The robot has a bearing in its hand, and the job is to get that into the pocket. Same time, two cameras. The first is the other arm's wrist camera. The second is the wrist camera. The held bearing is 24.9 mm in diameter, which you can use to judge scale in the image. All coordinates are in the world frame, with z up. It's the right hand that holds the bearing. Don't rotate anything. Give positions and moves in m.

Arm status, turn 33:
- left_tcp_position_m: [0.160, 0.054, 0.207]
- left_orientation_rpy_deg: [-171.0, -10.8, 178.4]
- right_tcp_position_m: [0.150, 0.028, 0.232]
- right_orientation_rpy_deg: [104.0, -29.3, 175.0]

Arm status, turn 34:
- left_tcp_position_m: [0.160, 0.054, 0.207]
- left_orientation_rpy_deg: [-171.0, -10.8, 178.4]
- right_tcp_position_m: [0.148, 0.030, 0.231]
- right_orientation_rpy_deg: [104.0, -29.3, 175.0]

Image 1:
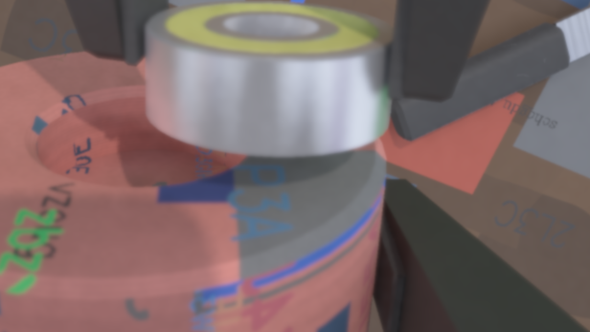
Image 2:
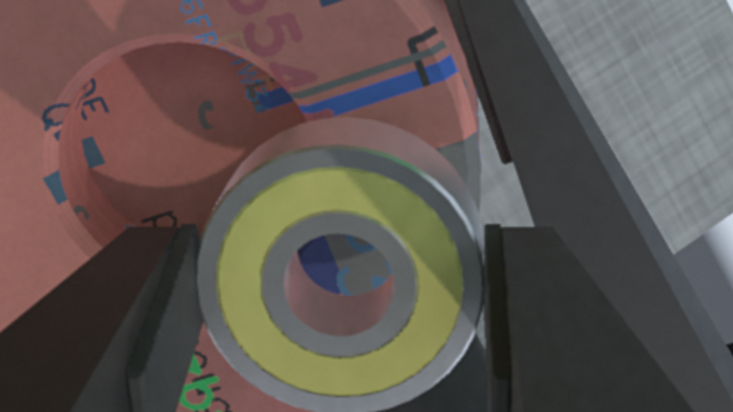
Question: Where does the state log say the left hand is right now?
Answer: [0.160, 0.054, 0.207]
